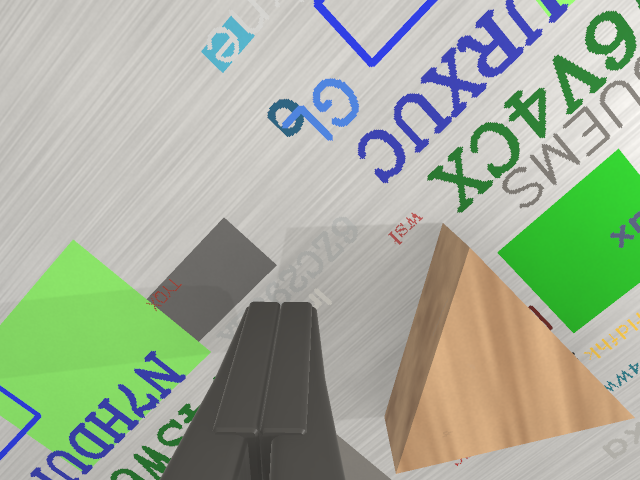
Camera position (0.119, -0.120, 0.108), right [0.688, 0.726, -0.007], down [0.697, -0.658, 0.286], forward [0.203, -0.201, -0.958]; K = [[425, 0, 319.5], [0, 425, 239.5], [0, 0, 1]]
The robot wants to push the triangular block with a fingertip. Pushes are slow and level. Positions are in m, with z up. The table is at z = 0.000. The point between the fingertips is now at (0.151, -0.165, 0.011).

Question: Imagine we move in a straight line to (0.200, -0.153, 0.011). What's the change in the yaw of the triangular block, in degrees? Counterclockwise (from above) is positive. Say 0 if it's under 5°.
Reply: 38
